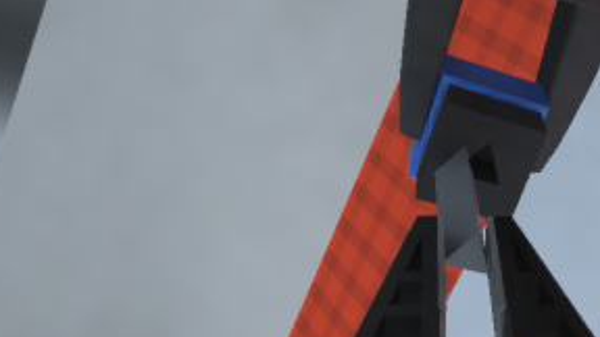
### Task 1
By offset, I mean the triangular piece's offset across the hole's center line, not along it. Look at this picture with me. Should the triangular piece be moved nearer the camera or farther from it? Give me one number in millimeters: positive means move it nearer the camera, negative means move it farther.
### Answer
-1.9 mm
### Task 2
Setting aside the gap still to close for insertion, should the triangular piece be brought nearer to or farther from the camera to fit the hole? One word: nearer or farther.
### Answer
farther
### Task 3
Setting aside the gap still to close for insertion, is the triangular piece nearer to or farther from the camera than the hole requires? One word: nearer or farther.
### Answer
nearer
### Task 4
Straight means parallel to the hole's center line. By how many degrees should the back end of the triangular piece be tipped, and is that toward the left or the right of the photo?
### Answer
2°, toward the left.
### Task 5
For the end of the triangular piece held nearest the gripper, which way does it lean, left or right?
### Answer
right
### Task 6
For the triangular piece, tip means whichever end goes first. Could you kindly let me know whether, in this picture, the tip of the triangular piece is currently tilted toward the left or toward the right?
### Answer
The tip is tilted toward the left.
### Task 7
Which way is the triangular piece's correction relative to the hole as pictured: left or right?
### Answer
Right
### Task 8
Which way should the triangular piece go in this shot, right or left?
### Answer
It should go right.
